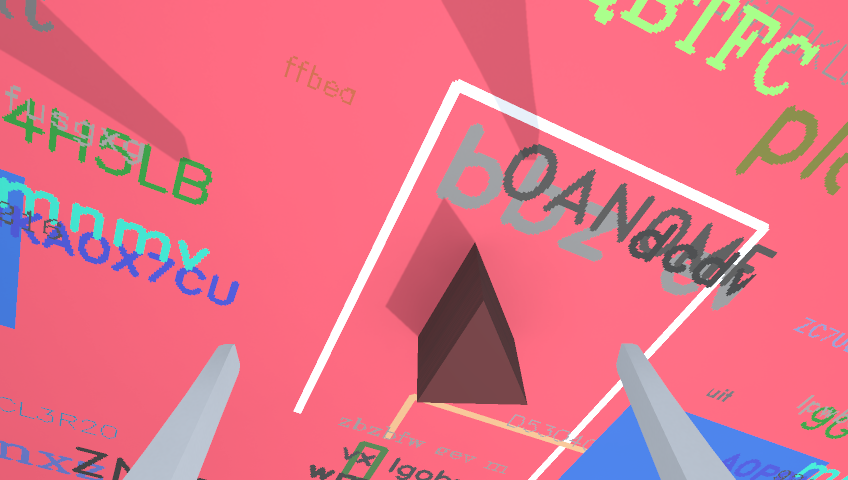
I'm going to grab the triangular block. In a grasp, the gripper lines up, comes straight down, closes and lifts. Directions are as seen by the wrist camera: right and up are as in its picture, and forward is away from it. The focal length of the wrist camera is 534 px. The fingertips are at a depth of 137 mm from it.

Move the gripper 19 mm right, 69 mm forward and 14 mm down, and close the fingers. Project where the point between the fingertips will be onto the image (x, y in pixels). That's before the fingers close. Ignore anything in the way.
(475, 352)

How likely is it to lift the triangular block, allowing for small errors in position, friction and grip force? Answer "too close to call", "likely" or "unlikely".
too close to call
